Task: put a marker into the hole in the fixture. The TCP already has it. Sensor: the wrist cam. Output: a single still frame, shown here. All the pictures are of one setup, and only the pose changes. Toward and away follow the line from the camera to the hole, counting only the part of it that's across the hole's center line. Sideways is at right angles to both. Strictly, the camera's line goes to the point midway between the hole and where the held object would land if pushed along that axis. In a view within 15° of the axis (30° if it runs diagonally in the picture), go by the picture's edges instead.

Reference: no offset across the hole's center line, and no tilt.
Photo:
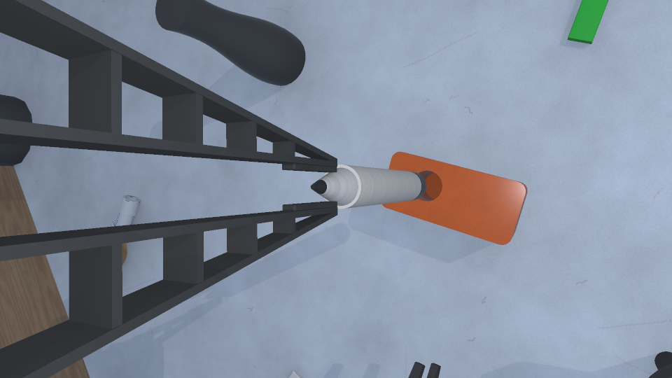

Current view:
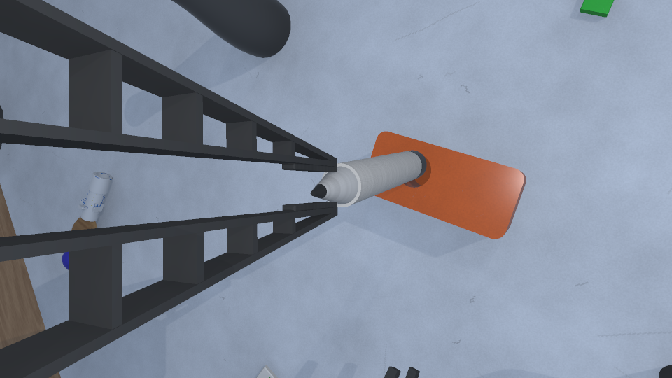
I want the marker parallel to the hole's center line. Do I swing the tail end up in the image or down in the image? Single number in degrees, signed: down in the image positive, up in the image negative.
-7.1
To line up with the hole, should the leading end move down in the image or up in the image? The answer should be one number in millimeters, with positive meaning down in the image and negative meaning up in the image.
2.9

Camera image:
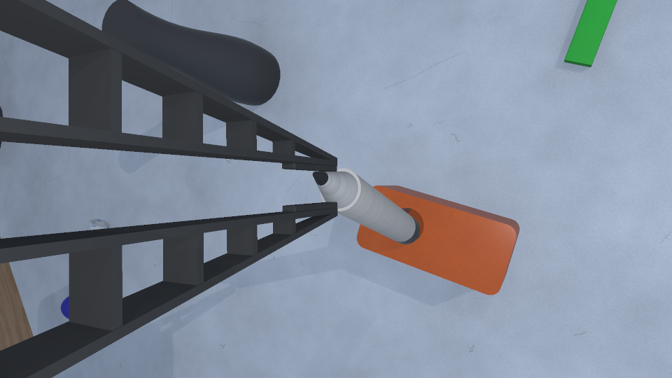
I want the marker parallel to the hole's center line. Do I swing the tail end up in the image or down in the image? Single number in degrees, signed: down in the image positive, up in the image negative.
13.1
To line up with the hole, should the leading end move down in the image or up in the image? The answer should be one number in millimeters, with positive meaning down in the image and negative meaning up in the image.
-2.4

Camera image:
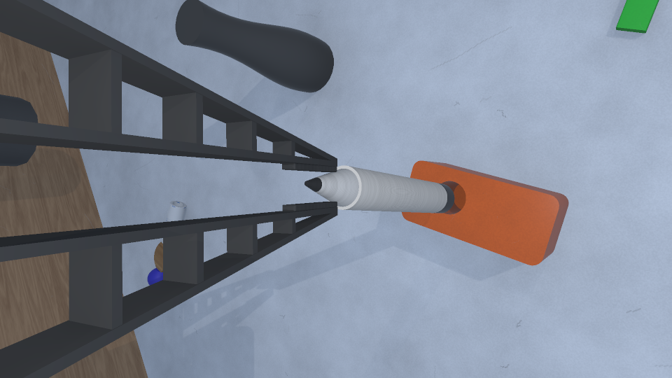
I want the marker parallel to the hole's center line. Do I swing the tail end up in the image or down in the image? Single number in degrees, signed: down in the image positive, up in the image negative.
4.0
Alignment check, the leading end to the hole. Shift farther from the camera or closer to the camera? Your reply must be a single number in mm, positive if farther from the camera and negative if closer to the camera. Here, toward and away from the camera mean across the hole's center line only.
2.2

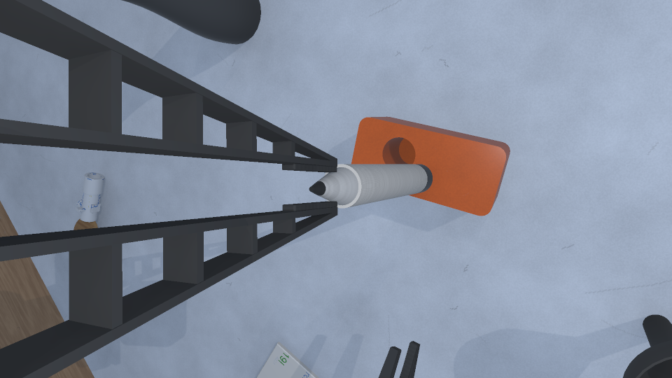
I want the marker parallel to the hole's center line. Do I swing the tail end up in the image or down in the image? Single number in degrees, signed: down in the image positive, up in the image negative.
6.8
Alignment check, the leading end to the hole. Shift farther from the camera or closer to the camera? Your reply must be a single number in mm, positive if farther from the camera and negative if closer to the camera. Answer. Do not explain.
5.6
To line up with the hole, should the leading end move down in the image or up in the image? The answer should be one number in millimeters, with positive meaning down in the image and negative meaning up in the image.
-15.2
